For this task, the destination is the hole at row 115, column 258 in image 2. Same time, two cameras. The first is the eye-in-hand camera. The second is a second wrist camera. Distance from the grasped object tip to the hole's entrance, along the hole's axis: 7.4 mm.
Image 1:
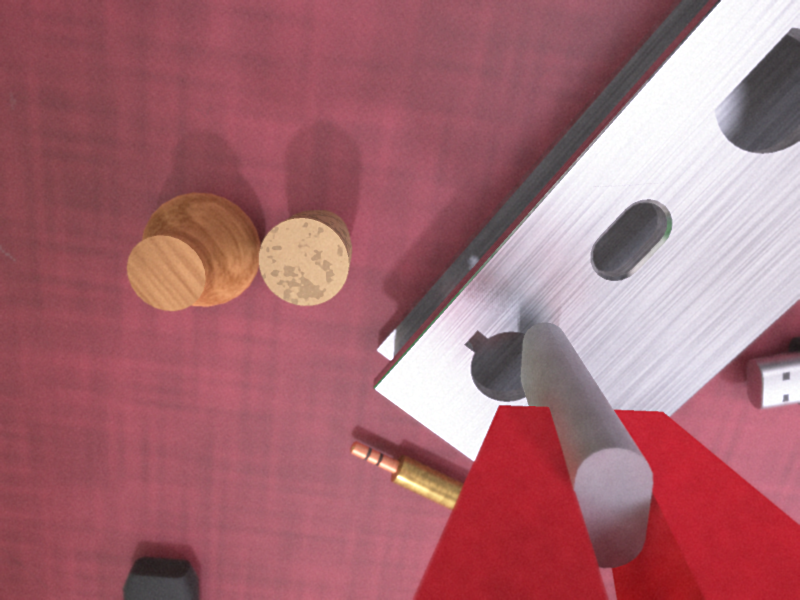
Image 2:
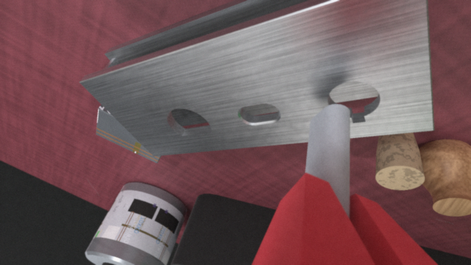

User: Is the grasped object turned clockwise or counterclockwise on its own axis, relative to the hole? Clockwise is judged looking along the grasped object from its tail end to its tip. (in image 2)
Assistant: counterclockwise
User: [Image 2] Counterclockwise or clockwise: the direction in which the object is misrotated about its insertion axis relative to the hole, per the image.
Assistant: counterclockwise
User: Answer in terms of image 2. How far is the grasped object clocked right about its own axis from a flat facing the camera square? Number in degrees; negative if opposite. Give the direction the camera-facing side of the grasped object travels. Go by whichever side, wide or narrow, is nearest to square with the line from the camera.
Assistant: 35
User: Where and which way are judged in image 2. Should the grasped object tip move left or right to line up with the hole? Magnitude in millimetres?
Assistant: left, 24.4 mm
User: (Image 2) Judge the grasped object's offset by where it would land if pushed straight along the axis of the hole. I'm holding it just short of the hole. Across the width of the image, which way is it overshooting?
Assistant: To the right.
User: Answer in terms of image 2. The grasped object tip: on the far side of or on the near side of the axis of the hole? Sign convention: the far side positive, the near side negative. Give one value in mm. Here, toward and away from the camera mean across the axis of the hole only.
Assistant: -13.4
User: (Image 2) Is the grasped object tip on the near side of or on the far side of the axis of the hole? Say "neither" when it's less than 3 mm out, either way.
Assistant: near side
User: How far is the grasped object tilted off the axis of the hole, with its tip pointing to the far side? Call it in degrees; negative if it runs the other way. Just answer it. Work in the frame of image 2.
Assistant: -6
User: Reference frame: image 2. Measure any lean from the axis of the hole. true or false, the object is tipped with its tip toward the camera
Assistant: true
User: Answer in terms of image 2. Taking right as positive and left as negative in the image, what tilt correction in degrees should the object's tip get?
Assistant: 3°
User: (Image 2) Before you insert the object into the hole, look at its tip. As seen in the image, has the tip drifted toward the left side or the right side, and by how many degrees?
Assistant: The left side, 3 degrees
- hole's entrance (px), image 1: [630, 241]
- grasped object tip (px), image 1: [543, 359]
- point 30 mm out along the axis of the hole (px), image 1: [710, 283]
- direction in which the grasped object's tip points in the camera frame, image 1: [0.09, -0.25, 0.96]
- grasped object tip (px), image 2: [329, 117]
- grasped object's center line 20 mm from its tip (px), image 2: [326, 171]
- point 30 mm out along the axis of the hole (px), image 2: [239, 179]
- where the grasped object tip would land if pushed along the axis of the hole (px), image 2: [330, 102]
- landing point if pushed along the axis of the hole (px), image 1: [534, 345]
